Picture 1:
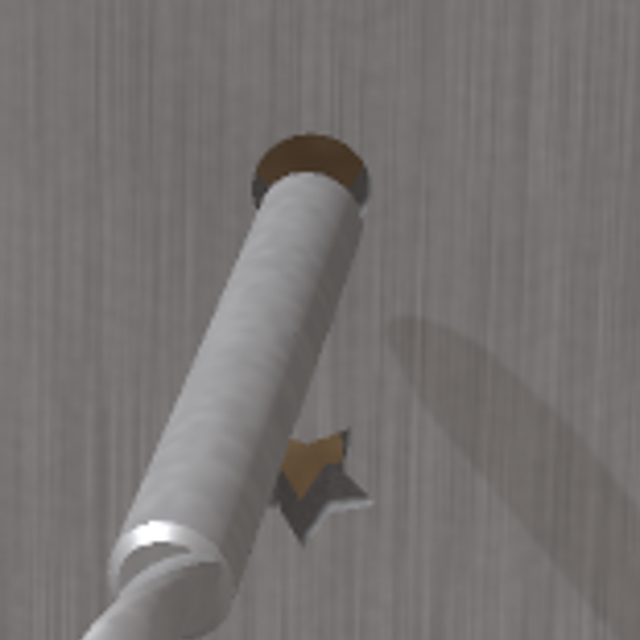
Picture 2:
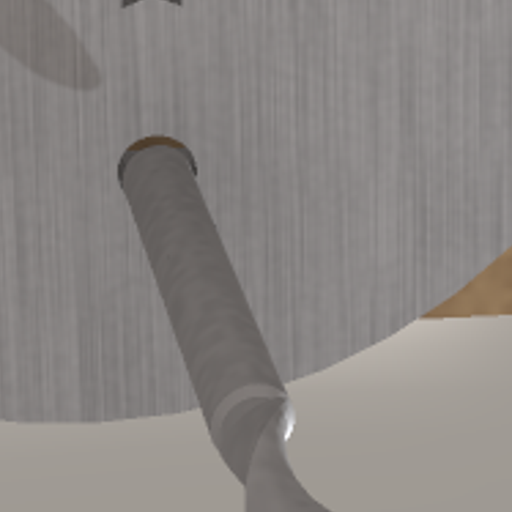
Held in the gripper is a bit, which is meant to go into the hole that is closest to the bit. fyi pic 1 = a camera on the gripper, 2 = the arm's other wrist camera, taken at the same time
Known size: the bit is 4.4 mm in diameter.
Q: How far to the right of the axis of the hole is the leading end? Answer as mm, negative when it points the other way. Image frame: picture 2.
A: -0.1

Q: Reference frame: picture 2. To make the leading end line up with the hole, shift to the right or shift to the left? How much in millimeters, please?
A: 0.1 mm right

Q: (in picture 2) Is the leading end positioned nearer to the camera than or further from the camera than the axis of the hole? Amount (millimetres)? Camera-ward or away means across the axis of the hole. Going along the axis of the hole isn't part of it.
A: 0.6 mm nearer

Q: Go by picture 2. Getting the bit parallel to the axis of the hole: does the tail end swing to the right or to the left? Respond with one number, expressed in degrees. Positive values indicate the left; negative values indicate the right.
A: 11

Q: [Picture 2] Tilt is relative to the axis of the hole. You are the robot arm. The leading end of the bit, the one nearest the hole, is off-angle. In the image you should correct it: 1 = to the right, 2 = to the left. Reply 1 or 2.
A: 1
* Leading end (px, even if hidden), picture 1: (313, 216)
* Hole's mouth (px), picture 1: (311, 188)
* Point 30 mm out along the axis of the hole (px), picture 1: (341, 580)
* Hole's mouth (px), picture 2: (157, 172)
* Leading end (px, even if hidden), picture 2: (155, 174)
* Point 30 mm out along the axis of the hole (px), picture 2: (138, 433)
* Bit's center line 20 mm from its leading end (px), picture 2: (217, 333)
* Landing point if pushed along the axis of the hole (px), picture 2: (156, 164)
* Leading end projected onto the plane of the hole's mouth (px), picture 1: (311, 200)
